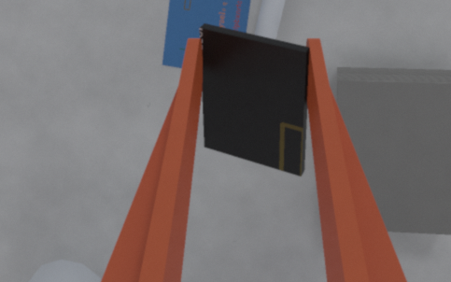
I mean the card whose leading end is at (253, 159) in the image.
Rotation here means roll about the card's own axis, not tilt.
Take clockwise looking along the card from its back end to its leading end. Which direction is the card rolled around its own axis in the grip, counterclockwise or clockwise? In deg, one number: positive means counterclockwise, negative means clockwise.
-25
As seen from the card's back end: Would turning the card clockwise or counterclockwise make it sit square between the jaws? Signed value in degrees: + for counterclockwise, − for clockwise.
25
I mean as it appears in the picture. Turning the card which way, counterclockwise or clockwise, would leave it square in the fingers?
counterclockwise
